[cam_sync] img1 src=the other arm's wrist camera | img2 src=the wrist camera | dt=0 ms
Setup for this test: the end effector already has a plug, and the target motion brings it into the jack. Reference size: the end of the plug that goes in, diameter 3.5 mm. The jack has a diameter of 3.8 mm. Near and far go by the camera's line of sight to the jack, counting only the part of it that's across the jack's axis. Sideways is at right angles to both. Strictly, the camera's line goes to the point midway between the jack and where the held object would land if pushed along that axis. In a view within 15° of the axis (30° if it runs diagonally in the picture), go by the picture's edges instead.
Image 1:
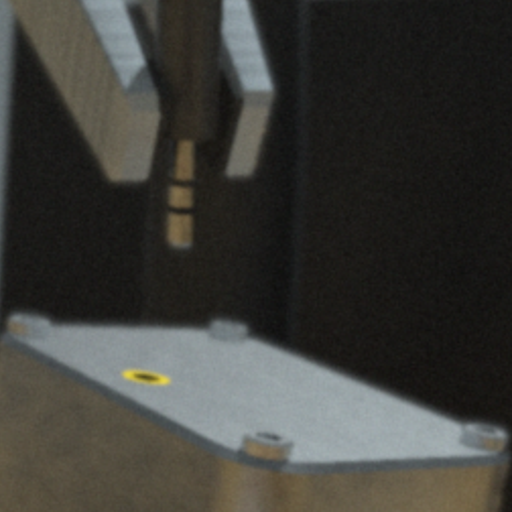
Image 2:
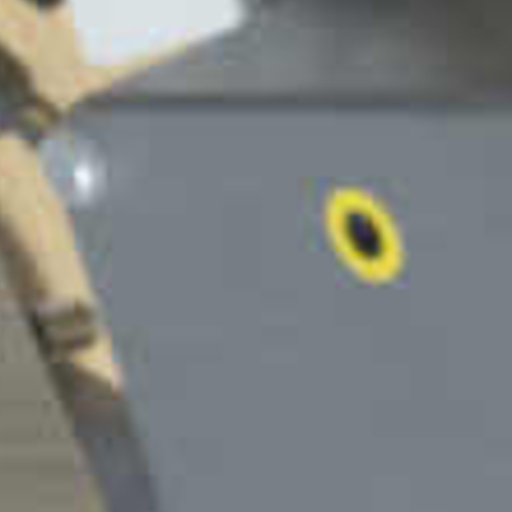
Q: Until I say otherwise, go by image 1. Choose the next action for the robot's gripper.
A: Tilt the plug's rear end 7.1 deg right and 8.8 deg away from the camera, pivoting on its tip. Move the plug 1.8 mm left and 5.3 mm away from the camera. Then slide it straight in.
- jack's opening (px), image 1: [146, 377]
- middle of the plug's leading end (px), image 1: [181, 244]
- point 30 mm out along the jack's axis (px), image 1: [182, 153]
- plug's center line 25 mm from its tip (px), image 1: [188, 42]
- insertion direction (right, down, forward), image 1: [-0.16, 0.95, 0.26]
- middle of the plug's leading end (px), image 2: [90, 321]
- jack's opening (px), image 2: [363, 234]
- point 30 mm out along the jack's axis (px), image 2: [10, 427]
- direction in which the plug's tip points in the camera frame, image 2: [0.90, -0.17, 0.41]
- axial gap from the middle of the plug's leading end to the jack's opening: 19.2 mm
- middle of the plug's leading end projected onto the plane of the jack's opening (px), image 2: [304, 208]
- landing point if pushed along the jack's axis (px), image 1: [158, 388]
